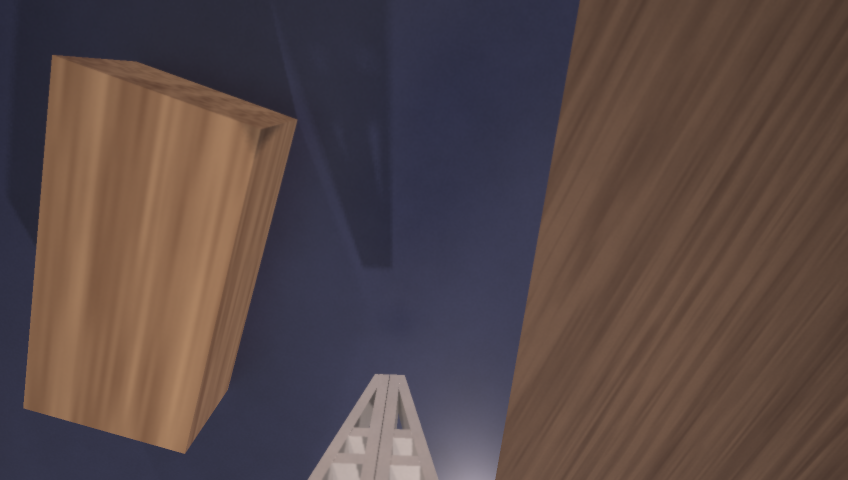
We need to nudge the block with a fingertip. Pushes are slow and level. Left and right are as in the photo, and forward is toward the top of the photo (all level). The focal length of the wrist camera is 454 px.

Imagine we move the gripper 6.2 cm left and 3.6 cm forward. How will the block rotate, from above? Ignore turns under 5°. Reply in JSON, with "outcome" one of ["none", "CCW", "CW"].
{"outcome": "none"}
